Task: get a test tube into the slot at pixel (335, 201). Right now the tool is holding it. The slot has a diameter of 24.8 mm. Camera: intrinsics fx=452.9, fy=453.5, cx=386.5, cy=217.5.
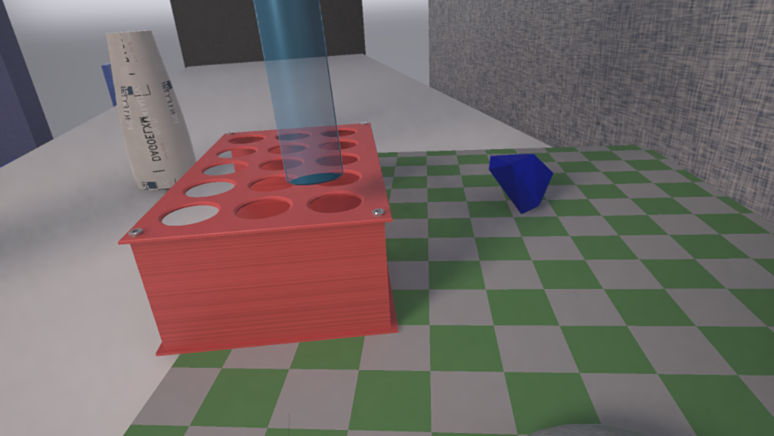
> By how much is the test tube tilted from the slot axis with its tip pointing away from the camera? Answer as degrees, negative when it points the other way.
-7
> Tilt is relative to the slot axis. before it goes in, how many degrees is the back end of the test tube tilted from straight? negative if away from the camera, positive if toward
-7°
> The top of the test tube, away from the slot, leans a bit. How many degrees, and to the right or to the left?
2° to the left
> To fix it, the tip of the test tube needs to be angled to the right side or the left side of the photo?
It needs to be angled to the left side.
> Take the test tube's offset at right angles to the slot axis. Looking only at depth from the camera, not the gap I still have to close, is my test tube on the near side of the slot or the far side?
It's on the near side.
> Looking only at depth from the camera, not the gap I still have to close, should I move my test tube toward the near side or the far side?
Toward the far side.
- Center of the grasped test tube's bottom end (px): (315, 178)
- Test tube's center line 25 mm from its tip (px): (306, 118)
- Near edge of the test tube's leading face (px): (315, 184)
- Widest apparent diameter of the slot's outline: 53 px
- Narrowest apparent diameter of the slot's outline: 20 px
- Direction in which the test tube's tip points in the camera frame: [0.11, 0.95, 0.31]
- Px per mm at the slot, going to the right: 2.1
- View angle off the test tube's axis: 78°
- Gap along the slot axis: 17.1 mm
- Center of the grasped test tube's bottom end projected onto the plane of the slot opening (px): (320, 215)
